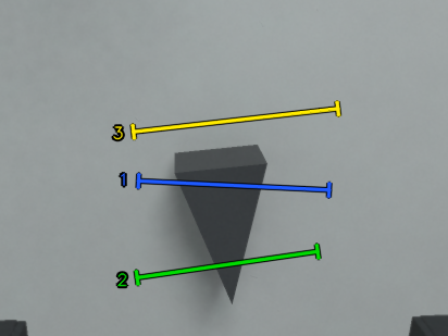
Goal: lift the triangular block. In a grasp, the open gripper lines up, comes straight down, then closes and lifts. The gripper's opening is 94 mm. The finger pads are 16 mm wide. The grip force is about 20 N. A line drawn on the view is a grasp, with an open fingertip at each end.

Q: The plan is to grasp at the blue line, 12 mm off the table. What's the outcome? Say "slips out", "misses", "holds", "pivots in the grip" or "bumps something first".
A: holds
